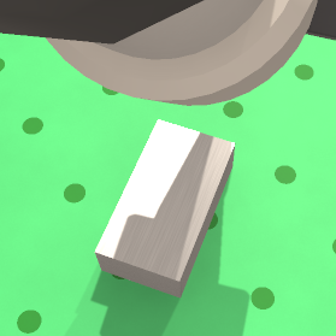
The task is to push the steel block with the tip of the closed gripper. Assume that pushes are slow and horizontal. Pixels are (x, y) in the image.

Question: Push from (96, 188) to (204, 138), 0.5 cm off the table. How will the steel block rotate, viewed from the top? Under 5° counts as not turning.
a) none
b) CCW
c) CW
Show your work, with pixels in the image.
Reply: In the image, it goes mostly right.
The center of mass is at (169, 206). Projected to the push's height, it's at (169, 211).
The push's line passes above the center of mass.
Pushing right, above the center of mass, turns it clockwise.
Answer: c
